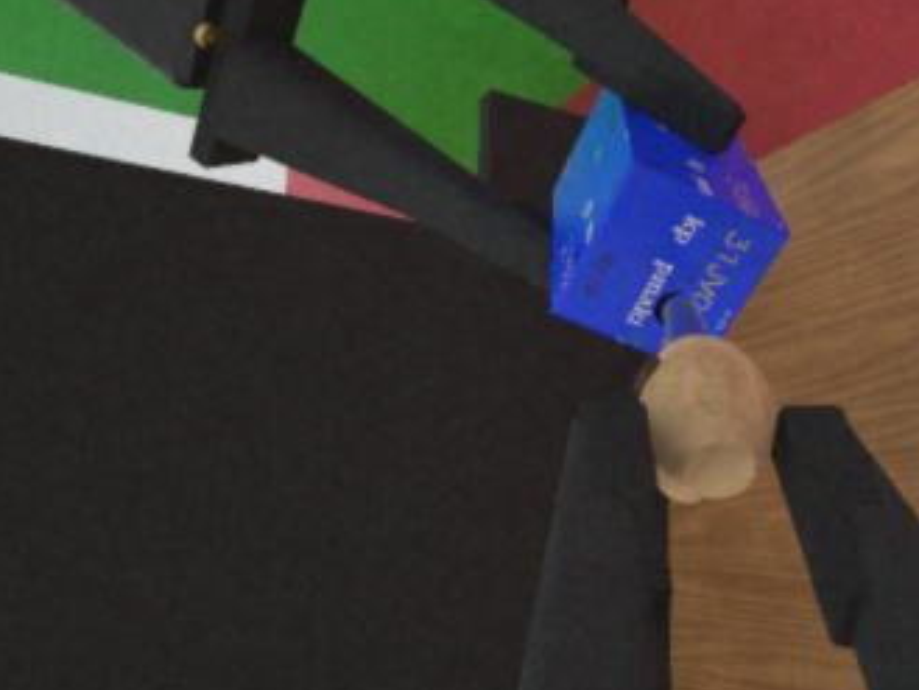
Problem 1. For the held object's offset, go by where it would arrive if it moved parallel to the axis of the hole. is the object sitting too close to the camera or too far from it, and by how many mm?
too close to the camera, 4 mm
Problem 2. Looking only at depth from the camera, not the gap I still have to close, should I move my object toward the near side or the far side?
Toward the far side.
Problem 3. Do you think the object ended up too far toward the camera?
Yes
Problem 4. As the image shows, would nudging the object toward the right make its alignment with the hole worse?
Yes
